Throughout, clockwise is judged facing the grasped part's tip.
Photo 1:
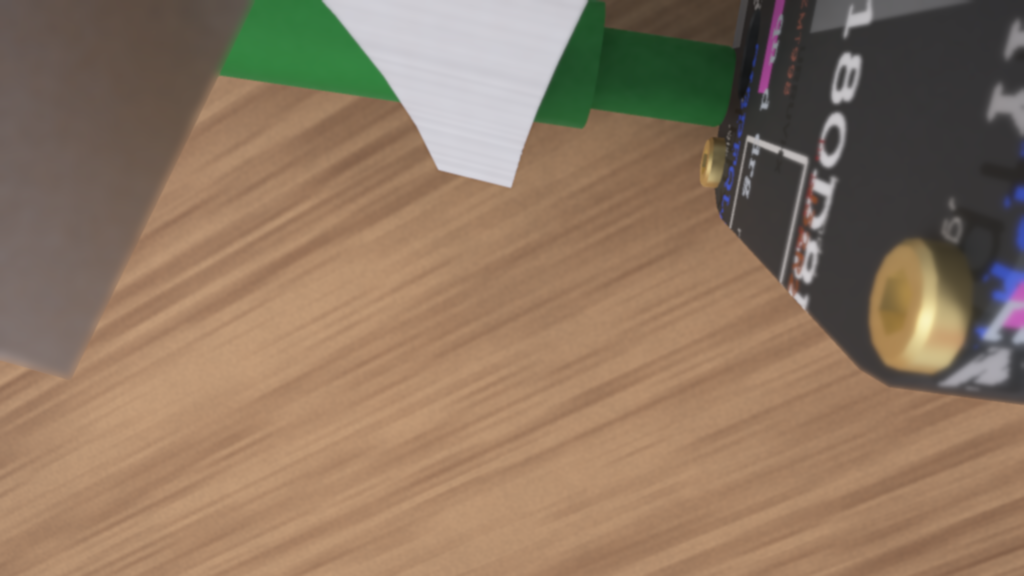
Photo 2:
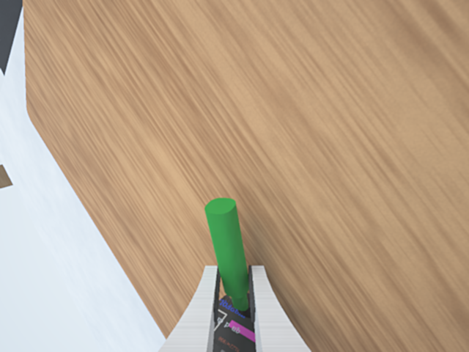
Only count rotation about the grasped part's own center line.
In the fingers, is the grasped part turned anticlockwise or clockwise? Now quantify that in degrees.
anticlockwise, 23.4°
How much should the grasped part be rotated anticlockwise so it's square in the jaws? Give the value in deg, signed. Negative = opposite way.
-23.4
